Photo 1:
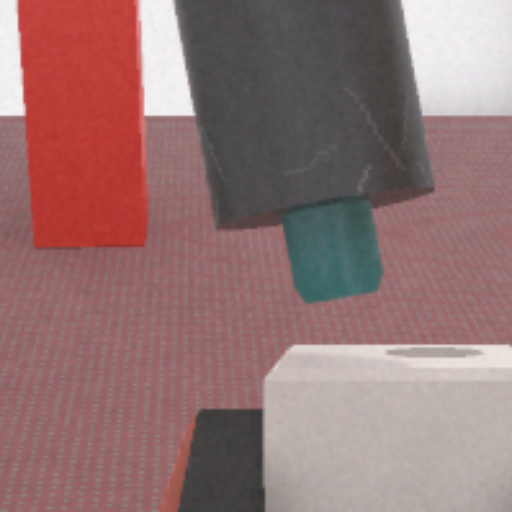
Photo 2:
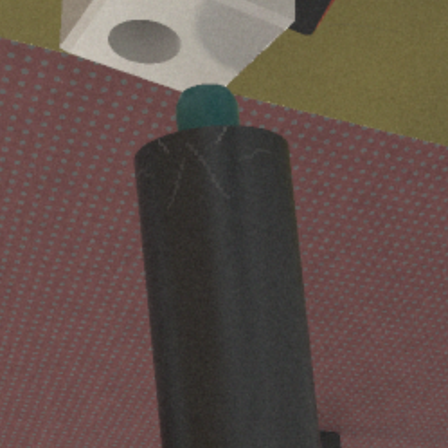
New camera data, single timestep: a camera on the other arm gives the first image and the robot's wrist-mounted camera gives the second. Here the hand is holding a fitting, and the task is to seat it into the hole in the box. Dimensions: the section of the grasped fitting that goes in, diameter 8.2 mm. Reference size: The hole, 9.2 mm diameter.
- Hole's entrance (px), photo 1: (434, 352)
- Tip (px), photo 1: (342, 297)
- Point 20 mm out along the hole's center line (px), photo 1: (434, 129)
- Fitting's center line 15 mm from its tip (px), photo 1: (311, 132)
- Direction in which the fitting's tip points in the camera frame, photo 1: [0.18, 0.98, 0.03]
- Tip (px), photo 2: (205, 94)
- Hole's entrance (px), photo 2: (144, 42)
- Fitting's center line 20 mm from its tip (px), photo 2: (221, 247)
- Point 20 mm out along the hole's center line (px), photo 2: (138, 188)
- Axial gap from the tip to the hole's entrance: 5.0 mm
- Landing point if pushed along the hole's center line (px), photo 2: (206, 59)
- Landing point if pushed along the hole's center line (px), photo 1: (342, 353)

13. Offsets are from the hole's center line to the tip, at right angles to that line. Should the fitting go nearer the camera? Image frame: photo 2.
Yes

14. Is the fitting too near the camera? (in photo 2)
No

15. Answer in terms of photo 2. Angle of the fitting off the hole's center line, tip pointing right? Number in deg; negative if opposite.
-7

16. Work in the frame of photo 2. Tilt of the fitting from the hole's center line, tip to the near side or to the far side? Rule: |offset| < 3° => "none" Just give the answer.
Near side

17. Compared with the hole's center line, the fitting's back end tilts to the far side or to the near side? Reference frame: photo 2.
Far side

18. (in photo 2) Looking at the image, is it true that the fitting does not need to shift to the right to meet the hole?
Yes

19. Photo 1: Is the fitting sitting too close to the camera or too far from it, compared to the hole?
Too close

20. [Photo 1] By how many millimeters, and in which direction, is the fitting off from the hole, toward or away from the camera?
1.0 mm toward the camera
